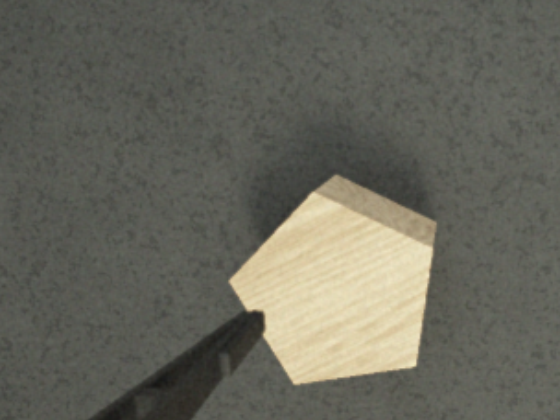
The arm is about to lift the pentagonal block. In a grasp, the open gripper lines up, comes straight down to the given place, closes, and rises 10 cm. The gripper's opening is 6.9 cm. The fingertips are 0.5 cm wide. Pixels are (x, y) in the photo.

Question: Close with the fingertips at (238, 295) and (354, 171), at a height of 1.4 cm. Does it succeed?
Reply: Yes.
